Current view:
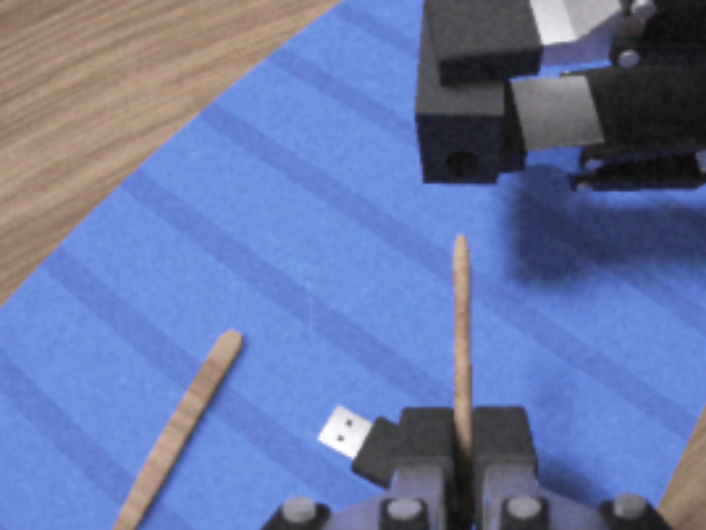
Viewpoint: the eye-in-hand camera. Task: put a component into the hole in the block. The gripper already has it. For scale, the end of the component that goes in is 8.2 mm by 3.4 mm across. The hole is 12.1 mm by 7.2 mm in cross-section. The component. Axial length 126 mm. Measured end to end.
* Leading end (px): [461, 238]
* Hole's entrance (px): [462, 164]
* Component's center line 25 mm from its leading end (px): [462, 363]
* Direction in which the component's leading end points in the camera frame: [-0.01, -0.99, 0.16]
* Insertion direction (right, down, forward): [0.03, -0.95, 0.31]
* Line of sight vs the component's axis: 75°
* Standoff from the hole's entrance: 2.35 cm
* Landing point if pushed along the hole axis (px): [464, 139]

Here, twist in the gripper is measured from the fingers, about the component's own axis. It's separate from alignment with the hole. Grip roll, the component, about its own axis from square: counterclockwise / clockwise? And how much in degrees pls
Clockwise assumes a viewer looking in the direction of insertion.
Unclear from this view: probably between 14° clockwise and 17° counterclockwise. A closer look or another angle would help.

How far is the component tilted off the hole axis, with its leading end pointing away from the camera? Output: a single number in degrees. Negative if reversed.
-9

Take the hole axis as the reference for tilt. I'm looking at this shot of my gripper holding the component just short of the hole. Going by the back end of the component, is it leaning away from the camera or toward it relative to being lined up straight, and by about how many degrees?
Away from the camera, 9°

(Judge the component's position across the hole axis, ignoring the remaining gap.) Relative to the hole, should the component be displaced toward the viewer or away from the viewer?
Away from the viewer

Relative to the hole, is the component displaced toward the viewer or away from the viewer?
Toward the viewer

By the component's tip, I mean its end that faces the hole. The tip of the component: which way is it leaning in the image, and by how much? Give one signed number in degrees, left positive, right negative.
2°

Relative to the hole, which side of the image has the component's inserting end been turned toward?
Left

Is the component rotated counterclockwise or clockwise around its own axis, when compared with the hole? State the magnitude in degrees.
Unclear from this view: somewhere between 23° clockwise and 7° counterclockwise. A closer look or another angle would help.

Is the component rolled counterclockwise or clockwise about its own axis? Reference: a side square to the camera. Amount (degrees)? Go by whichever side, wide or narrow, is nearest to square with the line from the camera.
Can't tell exactly from this view: somewhere between 25° clockwise and 5° counterclockwise. I'd look again from closer, or from another side.
